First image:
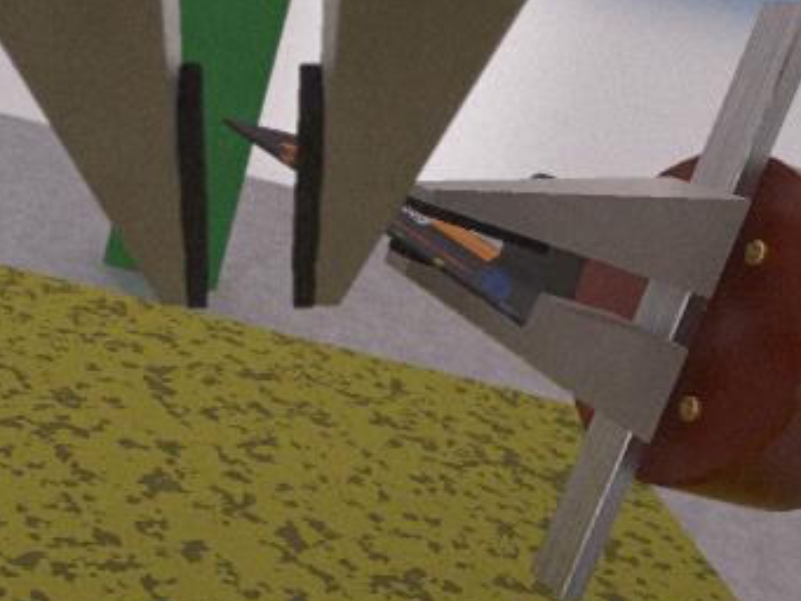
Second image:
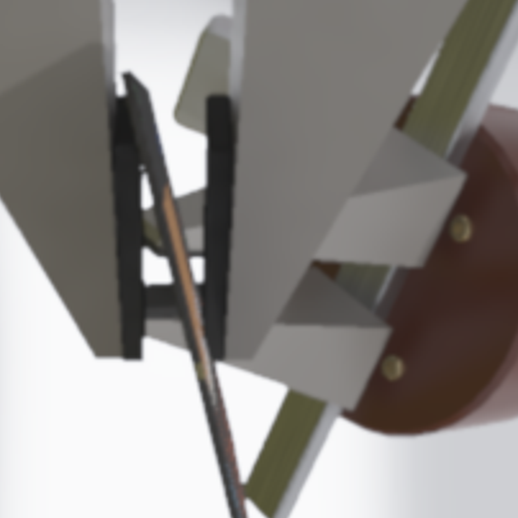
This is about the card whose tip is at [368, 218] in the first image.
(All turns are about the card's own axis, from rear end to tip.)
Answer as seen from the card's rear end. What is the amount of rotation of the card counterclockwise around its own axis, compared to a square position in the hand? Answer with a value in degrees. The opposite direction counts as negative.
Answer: 14

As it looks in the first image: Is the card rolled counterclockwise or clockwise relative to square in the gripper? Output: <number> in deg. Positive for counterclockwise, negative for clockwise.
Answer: -14

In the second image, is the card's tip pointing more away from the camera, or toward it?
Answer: away

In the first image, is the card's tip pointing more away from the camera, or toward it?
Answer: toward

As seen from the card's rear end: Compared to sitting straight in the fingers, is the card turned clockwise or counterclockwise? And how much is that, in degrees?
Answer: 14 degrees counterclockwise
